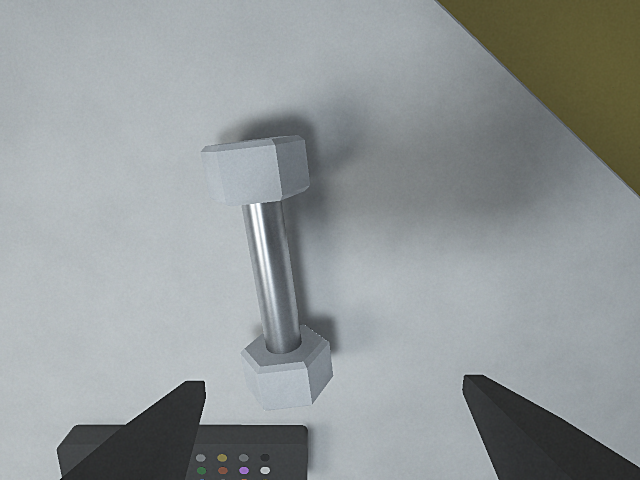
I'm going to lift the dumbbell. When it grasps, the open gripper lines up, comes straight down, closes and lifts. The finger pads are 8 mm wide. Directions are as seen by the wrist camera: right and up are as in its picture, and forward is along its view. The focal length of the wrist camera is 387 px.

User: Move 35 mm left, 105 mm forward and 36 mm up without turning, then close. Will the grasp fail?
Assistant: No.
